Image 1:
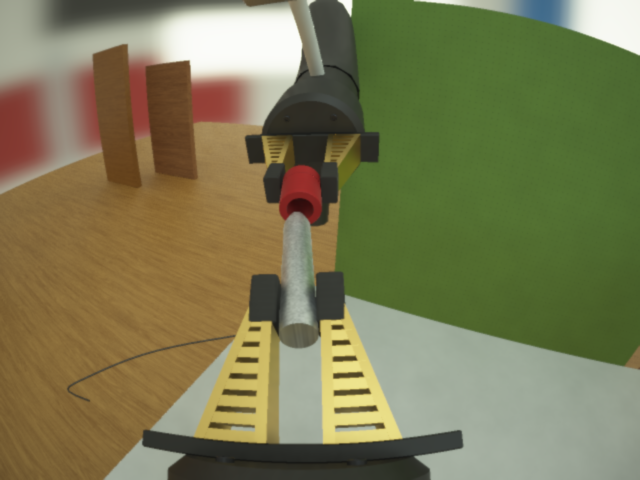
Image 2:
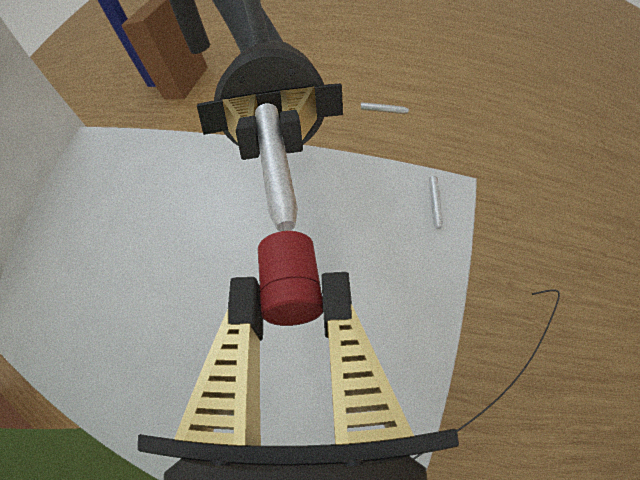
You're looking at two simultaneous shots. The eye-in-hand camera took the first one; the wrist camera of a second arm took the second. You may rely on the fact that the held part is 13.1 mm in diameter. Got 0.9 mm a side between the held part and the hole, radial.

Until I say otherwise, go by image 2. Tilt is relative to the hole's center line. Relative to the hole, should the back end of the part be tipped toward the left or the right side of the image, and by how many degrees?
Toward the right side, 3.6 degrees

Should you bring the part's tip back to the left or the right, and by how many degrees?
The left, 3.6°

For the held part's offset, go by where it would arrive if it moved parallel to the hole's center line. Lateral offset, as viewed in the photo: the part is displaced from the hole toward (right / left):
Right

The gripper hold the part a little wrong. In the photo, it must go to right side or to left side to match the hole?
Left side

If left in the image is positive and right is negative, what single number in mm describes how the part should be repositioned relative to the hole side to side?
+1 mm

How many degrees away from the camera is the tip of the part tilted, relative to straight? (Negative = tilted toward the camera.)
6.6°

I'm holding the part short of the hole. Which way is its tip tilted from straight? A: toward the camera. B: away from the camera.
B

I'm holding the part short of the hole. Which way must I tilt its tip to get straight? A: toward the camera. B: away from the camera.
A

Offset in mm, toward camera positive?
1 mm

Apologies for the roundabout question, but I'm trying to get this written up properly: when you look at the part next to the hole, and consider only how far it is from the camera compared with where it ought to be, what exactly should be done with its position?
Move it farther from the camera
